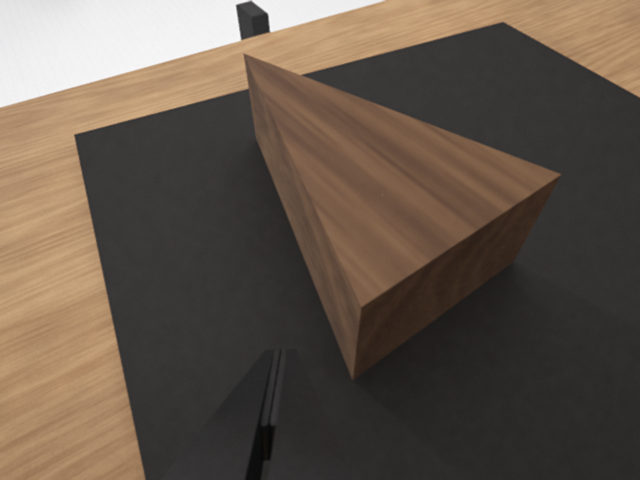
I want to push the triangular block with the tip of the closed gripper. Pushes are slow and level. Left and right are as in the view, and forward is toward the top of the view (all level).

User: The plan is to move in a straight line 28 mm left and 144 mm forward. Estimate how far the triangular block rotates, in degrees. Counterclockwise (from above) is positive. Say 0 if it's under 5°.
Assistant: 0

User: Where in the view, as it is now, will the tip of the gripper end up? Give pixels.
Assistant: [241, 75]
